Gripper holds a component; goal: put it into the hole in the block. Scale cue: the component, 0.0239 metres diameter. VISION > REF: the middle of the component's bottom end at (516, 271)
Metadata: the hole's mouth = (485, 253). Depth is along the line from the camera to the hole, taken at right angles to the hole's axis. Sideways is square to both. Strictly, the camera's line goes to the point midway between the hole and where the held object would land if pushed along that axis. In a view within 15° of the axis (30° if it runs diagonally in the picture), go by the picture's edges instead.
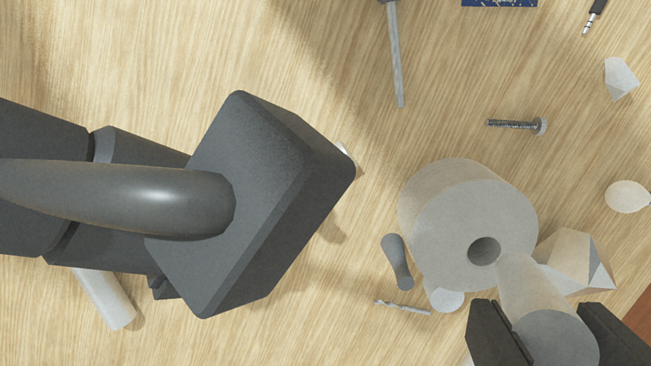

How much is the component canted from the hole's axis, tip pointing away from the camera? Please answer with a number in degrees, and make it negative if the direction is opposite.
+30
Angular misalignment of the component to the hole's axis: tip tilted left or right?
Right
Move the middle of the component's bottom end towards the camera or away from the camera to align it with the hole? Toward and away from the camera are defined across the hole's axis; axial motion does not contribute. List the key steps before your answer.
Tip at (516, 271), hole at (485, 253)
Gap along the axis ≈ 42.7 mm
Pushed straight in, it lands at (486, 236)
Its miss has a component of 13.0 px towards the camera
Scale that way ≈ 1.21 px/mm
Offset = 13.0 / 1.21 = 10.7 mm
Answer: Away
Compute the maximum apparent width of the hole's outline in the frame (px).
35 px
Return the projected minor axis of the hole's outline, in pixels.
28 px
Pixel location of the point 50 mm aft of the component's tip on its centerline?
(527, 295)
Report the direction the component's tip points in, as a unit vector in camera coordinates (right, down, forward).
[0.38, 0.01, 0.93]
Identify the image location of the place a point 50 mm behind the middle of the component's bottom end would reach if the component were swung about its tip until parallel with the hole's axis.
(571, 334)
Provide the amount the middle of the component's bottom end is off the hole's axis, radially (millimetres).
13.3 mm
